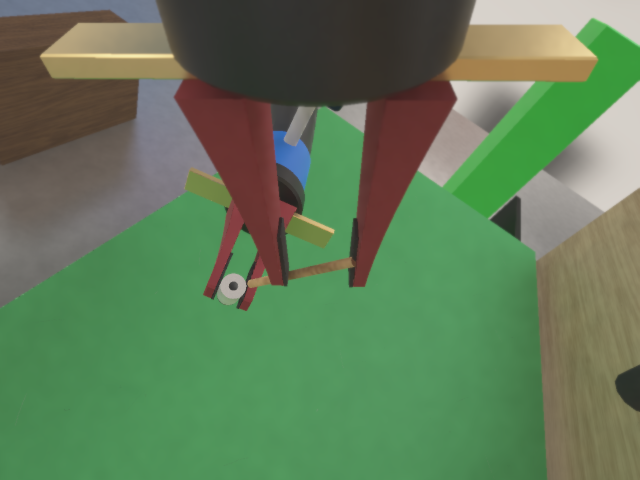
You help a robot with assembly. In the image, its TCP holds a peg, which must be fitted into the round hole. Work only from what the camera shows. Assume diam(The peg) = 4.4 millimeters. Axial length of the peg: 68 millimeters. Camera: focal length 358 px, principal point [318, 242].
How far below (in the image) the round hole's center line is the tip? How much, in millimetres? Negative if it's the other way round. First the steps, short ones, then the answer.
Tip at [250, 283], round hole at [233, 286]
Gap along the axis ≈ 28.9 mm
Pushed straight in, it lands at [243, 292]
Its miss has a component of 5.4 px toward the bottom of the picture
Scale that way ≈ 1.62 px/mm
Offset = 5.4 / 1.62 = 3.3 mm
=> +3.3
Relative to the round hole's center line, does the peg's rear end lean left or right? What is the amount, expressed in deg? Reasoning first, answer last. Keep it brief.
Tip at [250, 283]
50 mm back along its center line: [321, 268]
If it were straight, that would be at [269, 263]
The difference has a component of 56.7 px right
At about 2.21 px/mm, that's 56.7 / 2.21 = 25.7 mm
Its rear end leans asin(25.7 / 50) = 31° that way, so its tip points left
=> 31 degrees right
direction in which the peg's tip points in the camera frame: [-0.76, 0.21, 0.61]
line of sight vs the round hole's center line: 11 degrees
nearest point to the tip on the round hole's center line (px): [239, 277]
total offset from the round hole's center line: 7.2 mm
